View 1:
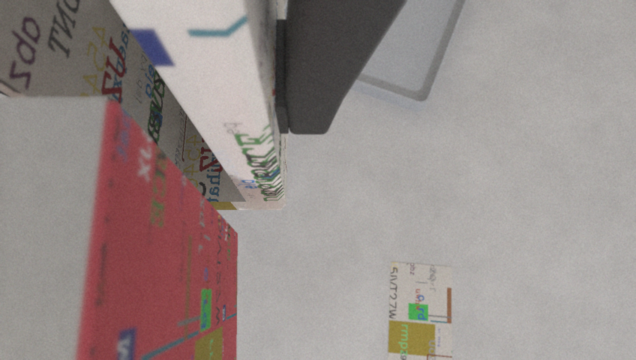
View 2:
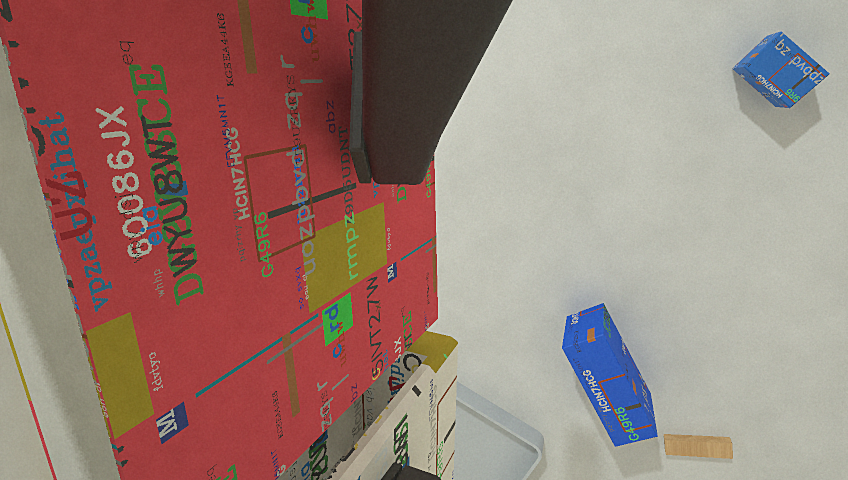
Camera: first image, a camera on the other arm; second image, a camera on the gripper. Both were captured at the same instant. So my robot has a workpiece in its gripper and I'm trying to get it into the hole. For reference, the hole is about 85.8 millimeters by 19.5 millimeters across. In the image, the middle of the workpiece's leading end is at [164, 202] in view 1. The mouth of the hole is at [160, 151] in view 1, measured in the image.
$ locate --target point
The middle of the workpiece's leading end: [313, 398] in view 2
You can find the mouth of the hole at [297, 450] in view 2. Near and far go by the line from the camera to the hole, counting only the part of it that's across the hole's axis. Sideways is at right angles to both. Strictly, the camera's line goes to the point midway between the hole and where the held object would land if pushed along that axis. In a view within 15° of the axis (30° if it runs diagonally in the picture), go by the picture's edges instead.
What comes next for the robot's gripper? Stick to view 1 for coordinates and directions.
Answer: Tilt the workpiece's back end 2° to the left, pivoting on its leading end. Roll it 2° anticlockwise, as seen from its back end. Shift the workpiece 1.8 mm to the left and 5.6 mm toward the viewer. Then slide it straight in.
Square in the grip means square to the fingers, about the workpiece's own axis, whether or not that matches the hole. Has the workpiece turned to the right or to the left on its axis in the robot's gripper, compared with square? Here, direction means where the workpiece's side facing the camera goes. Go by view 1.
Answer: right
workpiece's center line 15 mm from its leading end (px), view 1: [159, 281]
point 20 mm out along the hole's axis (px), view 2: [289, 363]
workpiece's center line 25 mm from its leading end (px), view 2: [300, 286]
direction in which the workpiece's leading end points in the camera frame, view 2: [0.03, 0.95, 0.31]
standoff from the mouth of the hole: 8.4 mm
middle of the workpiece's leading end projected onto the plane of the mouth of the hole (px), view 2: [315, 432]
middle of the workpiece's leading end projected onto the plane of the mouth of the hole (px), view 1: [169, 161]
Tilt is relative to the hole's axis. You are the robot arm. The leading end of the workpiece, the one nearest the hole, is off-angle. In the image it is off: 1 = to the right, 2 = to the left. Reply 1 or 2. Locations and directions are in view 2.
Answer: 1
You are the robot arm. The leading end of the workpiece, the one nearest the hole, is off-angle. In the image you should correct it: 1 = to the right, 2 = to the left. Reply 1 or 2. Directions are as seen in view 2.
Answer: 2
